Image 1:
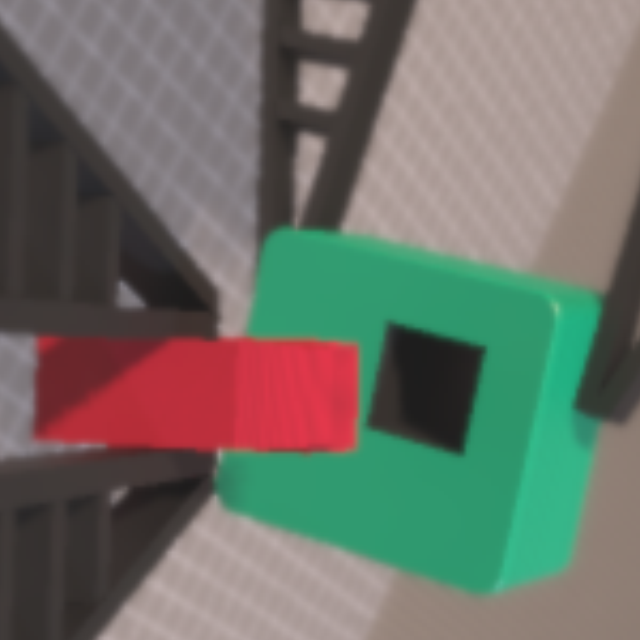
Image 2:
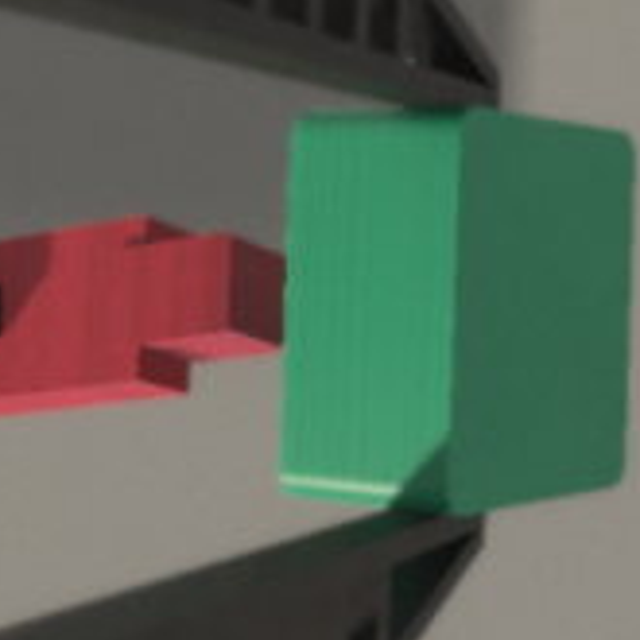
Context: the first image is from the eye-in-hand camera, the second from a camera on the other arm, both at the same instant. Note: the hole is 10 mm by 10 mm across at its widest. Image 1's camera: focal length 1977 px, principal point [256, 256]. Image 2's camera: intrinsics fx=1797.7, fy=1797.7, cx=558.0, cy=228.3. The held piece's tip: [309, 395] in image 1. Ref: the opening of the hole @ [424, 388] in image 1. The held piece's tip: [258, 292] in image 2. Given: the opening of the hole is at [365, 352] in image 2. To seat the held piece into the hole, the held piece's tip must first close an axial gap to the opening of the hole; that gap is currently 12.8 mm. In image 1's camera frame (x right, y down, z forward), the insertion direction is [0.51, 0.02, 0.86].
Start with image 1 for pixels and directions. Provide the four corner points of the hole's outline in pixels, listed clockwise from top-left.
[387, 320], [486, 346], [463, 457], [364, 427]
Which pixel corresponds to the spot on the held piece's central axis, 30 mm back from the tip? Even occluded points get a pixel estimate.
[170, 392]
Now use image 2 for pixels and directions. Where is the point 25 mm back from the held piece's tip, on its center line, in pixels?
[38, 323]
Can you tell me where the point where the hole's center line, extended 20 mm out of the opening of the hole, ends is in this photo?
[183, 340]
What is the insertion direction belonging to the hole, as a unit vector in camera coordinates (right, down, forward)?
[0.86, 0.02, -0.51]
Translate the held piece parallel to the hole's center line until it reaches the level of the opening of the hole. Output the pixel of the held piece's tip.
[377, 297]
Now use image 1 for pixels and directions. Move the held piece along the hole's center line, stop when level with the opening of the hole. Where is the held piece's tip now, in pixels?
[377, 390]
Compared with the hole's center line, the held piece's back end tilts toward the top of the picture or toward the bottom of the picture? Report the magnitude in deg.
Up, 2°
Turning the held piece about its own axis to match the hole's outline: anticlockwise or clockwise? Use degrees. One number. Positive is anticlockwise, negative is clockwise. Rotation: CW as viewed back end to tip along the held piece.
-12
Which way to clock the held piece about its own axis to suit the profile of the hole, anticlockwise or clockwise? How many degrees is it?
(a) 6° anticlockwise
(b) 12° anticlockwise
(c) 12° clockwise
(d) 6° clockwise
c
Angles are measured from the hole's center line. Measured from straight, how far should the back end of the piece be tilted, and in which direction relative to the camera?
10°, away from the camera
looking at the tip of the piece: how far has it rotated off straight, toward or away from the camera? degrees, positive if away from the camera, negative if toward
+10°
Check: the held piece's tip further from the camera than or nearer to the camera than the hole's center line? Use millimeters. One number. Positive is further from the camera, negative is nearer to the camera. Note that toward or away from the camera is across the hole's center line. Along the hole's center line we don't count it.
4.8
